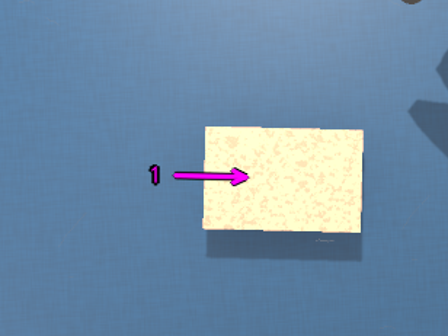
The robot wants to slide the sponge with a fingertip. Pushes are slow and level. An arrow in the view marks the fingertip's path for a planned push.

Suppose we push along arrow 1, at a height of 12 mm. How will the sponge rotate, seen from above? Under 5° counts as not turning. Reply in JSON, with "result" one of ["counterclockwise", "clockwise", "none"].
{"result": "none"}
